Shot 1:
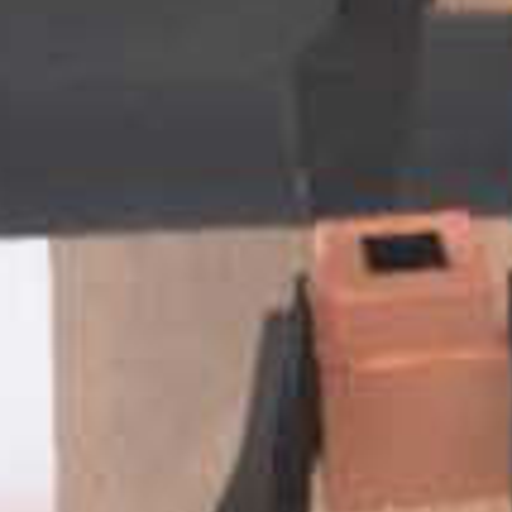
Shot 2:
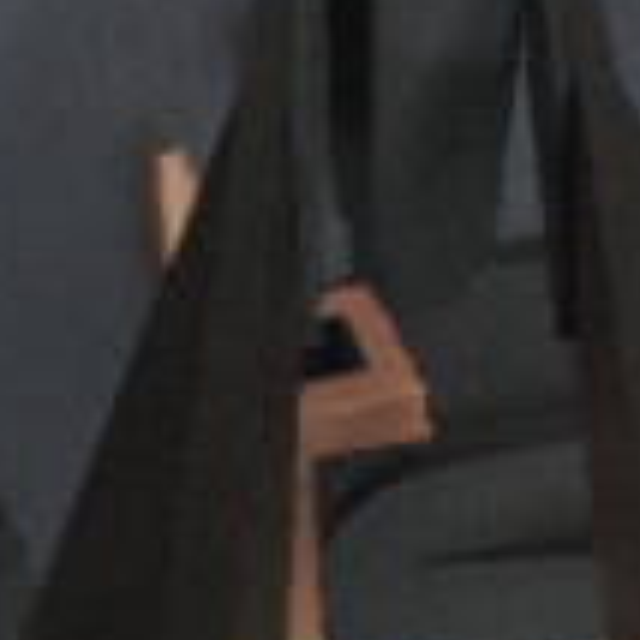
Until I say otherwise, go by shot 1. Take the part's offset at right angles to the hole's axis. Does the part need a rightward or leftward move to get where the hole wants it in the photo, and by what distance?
Rightward, 5.8 mm
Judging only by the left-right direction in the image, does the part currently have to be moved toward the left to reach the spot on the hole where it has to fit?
No
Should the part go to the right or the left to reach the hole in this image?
The right
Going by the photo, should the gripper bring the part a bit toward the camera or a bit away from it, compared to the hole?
A bit away from the camera, 7.6 mm.
